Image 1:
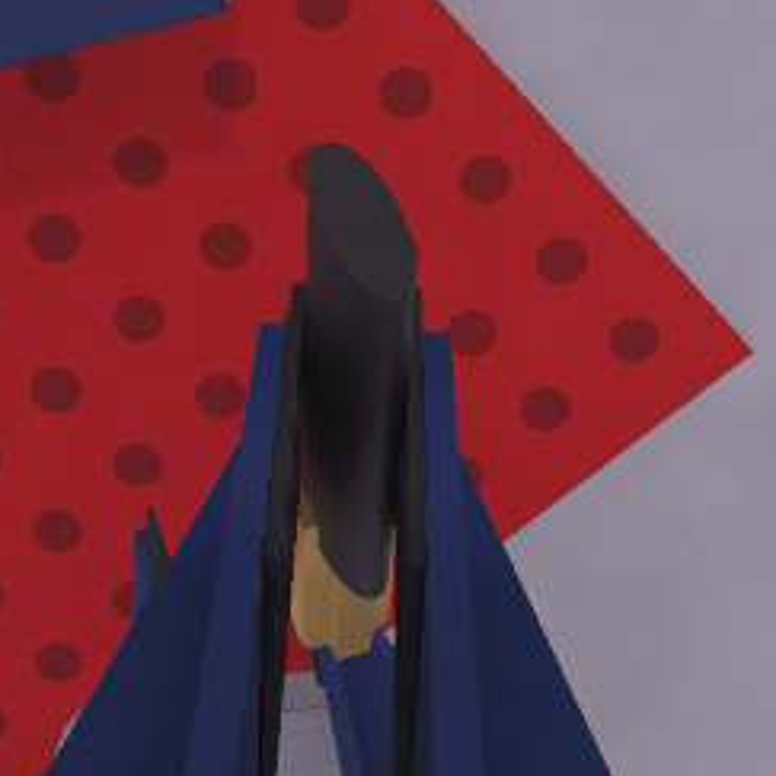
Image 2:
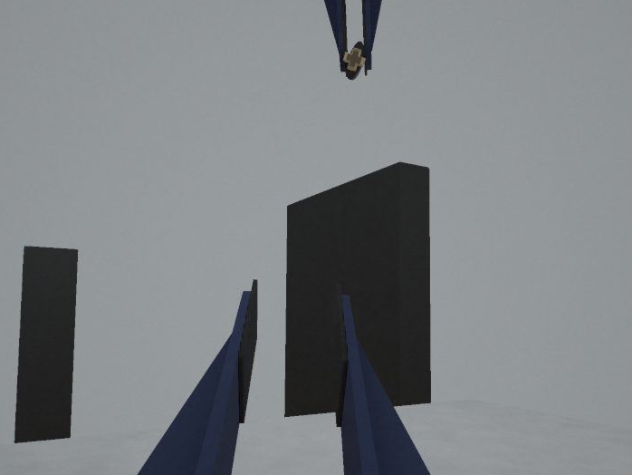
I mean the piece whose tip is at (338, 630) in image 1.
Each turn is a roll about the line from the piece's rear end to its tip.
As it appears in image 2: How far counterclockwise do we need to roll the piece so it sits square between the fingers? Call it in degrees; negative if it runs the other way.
21
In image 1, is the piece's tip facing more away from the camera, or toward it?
away
